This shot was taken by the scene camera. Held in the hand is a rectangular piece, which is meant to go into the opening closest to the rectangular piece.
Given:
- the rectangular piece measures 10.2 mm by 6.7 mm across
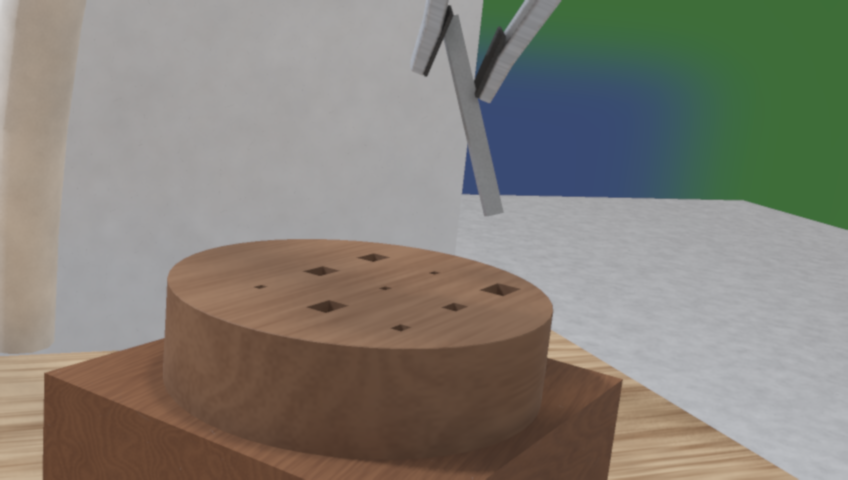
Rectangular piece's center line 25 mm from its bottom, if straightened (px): (501, 152)
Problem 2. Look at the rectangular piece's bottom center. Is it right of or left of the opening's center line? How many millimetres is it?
11 mm right
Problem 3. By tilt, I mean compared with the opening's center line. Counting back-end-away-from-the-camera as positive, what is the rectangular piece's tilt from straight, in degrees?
9 degrees
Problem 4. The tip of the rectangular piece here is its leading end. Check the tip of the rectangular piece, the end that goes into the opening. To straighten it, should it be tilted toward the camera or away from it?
Away from it
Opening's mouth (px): (454, 307)
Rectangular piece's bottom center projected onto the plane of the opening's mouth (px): (482, 308)
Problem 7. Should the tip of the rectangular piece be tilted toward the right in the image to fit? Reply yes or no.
no
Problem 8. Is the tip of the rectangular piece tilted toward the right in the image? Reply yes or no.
yes
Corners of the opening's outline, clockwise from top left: (440, 307), (453, 302), (468, 306), (455, 311)
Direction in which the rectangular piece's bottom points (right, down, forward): [0.23, 0.97, 0.03]
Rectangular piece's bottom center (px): (493, 214)
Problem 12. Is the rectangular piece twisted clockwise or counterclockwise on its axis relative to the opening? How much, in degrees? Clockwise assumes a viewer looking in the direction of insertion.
36° counterclockwise
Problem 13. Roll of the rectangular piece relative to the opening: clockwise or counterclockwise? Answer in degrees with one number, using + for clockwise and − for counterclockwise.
-36
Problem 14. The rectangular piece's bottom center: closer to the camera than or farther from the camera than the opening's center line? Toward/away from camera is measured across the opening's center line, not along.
Farther
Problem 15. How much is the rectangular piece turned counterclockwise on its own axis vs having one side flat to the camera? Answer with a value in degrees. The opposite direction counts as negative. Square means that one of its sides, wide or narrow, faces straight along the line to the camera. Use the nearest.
7
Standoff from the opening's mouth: 39 mm
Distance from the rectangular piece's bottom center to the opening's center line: 11 mm
